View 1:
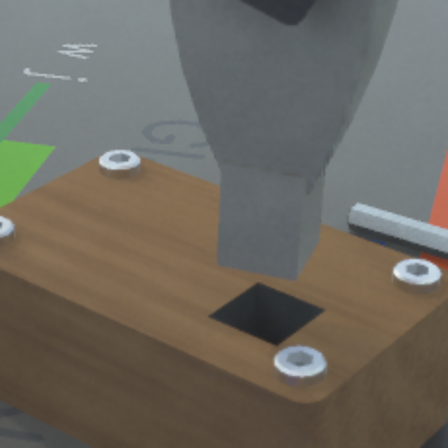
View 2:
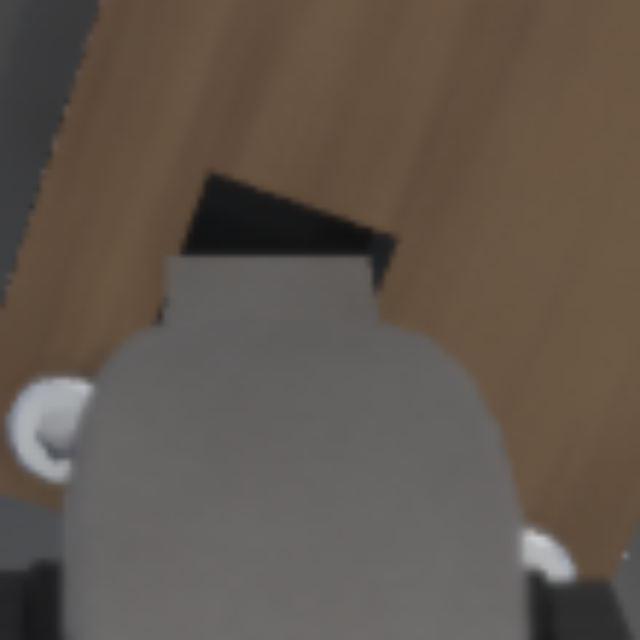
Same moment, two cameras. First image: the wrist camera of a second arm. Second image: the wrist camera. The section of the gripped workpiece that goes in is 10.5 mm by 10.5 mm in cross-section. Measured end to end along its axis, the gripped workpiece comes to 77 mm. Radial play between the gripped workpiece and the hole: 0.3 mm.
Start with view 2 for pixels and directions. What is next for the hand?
Roll the gripped workpiece 19° clockwise, as seen from its rear end. Then slide it straight in.
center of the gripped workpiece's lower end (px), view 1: [268, 255]
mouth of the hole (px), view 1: [267, 313]
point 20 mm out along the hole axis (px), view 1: [272, 177]
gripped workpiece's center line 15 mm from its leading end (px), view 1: [275, 149]
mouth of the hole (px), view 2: [271, 295]
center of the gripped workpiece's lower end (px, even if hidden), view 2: [267, 346]
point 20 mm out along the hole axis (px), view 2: [266, 424]
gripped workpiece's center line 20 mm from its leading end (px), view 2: [274, 499]
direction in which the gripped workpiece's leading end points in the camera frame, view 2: [-0.06, -0.45, 0.89]
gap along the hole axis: 8.8 mm
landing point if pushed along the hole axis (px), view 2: [269, 294]
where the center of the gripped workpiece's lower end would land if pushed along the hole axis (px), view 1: [266, 313]
